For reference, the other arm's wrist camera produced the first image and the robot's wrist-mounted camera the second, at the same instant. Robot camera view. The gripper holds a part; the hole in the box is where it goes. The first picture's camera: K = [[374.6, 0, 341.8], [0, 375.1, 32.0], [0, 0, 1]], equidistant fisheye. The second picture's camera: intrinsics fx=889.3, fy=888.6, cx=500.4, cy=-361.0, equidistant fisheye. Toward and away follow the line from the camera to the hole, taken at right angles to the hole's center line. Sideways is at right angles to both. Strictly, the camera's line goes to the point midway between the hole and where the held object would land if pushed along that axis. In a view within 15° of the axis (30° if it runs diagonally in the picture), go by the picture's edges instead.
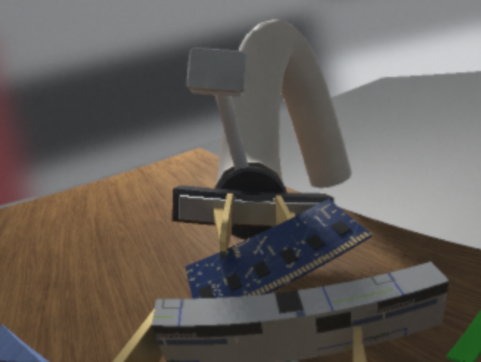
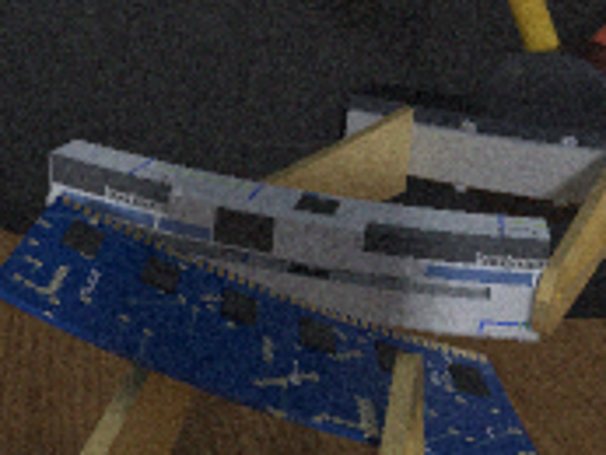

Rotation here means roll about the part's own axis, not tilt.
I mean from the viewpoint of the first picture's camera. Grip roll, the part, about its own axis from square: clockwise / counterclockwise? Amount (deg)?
Counterclockwise, 25°

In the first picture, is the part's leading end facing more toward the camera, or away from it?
Toward

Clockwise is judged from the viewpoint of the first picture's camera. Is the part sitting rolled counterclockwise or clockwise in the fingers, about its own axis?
Counterclockwise

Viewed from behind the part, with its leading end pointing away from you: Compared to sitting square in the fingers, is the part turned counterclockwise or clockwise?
Clockwise

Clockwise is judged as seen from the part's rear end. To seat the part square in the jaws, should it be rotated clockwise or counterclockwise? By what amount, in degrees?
Counterclockwise, 25°
